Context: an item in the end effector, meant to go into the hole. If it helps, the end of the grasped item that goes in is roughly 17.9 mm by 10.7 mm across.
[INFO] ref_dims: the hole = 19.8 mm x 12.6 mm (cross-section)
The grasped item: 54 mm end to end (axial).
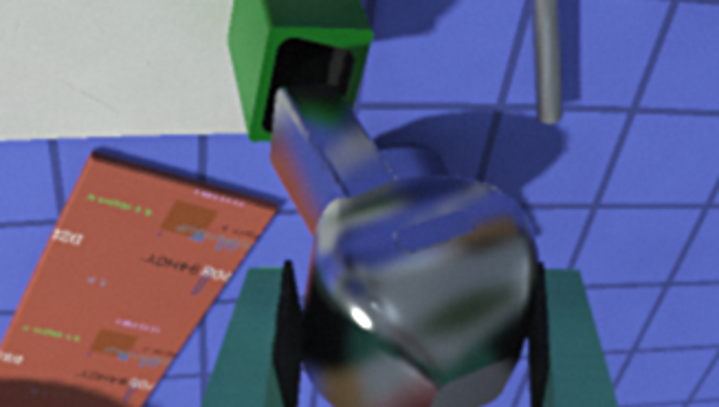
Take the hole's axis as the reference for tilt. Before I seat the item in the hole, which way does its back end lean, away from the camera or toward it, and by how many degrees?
Away from the camera, by 9.5 degrees.
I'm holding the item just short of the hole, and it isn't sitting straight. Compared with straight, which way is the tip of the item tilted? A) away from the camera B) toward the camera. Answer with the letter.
B
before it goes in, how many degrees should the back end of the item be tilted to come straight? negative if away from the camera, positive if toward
+9.5°
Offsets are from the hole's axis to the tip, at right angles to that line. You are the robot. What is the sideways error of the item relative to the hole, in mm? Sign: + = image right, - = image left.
-2.4 mm
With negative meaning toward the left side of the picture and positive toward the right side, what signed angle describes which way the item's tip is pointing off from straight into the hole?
-12.7°
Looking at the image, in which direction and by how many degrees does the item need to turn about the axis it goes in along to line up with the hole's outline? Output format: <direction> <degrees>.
clockwise 6.0
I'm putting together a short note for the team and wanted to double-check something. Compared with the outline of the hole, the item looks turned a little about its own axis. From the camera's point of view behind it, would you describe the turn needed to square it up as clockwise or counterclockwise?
Clockwise
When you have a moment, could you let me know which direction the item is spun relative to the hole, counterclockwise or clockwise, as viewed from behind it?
Counterclockwise
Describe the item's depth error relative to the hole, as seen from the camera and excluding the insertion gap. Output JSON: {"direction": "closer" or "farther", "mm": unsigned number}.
{"direction": "farther", "mm": 2.4}
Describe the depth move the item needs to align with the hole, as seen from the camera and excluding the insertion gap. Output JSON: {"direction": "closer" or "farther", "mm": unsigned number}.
{"direction": "closer", "mm": 2.4}
